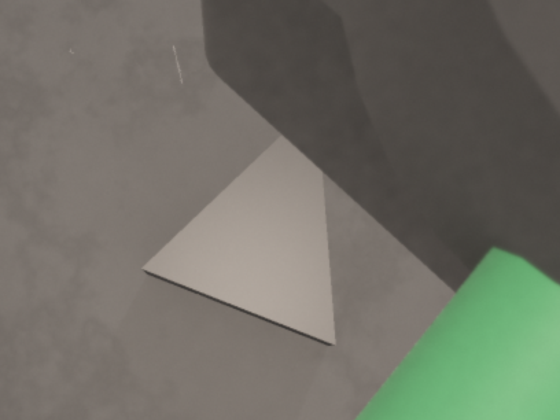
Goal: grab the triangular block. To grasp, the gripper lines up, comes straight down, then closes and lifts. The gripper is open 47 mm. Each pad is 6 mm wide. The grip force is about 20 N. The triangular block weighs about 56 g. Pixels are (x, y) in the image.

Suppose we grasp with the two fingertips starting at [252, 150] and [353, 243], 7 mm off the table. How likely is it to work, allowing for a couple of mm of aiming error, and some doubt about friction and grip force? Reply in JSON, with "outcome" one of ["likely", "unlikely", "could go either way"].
{"outcome": "could go either way"}
